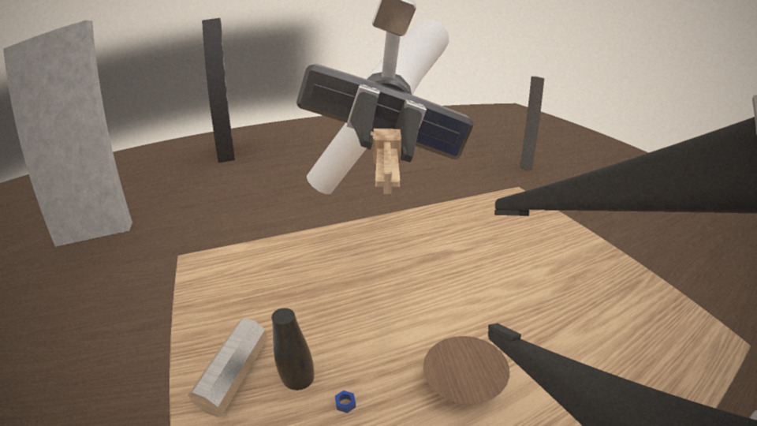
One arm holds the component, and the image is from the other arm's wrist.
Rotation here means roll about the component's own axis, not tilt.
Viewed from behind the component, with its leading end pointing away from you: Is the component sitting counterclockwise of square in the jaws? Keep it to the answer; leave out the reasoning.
No

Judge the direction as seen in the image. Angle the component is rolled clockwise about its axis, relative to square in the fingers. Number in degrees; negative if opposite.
-19
